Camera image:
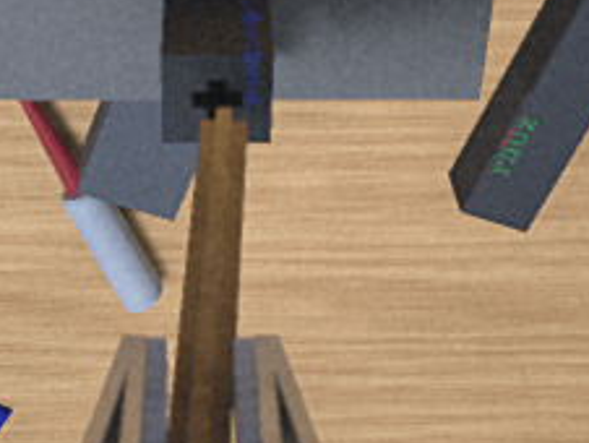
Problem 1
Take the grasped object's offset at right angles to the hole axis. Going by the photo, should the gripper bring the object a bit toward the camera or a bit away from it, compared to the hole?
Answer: A bit away from the camera, 2.1 mm.
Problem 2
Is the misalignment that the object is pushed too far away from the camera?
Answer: No
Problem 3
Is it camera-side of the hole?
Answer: Yes.
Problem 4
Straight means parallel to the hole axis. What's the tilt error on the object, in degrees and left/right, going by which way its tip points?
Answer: 4° right
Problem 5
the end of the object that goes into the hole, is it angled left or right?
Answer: right
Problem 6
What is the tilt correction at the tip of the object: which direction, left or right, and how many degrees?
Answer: Left, 4°
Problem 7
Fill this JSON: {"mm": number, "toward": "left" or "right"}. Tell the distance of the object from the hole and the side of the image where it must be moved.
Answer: {"mm": 1.1, "toward": "left"}
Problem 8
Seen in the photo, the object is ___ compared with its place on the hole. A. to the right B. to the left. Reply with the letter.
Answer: A
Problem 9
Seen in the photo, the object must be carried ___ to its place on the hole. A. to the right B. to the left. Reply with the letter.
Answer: B
